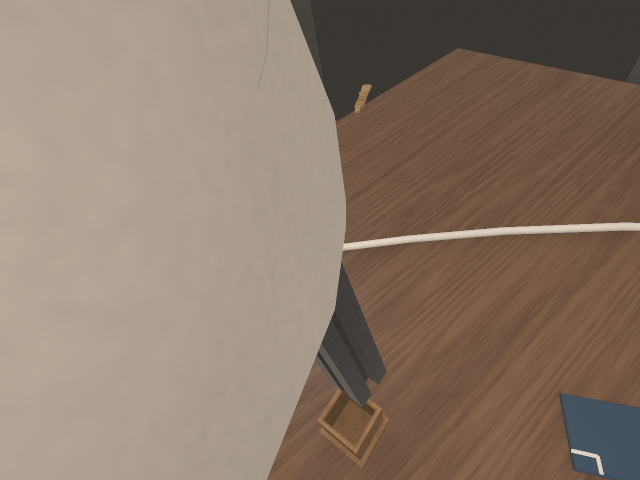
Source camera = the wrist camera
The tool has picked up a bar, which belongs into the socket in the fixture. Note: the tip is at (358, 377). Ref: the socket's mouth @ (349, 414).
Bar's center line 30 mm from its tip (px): (335, 336)
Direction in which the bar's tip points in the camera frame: [0.31, 0.69, 0.65]
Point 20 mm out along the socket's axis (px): (343, 402)

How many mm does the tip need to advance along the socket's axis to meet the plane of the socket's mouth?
Can't tell exactly from nearly end-on: roughly 16 to 32 mm. A side view would settle it.
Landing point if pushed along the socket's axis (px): (363, 394)

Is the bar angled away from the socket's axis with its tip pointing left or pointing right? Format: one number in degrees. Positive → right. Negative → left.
8.0

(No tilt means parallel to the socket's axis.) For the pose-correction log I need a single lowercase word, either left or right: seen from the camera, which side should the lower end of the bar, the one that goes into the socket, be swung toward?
left

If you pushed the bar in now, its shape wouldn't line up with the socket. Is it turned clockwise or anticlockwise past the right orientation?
It's turned clockwise past it.

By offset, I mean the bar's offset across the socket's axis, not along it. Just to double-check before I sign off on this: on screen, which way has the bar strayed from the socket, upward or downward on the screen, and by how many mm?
Upward, 7.5 mm

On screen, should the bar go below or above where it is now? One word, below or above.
below

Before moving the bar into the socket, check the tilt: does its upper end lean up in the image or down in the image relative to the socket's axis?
Up

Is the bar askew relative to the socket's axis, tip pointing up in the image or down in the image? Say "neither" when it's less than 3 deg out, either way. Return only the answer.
Down

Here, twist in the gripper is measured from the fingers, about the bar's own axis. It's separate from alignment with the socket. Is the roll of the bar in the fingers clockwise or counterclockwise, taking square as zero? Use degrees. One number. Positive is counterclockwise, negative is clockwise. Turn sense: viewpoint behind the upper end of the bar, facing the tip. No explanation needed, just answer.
-16.9
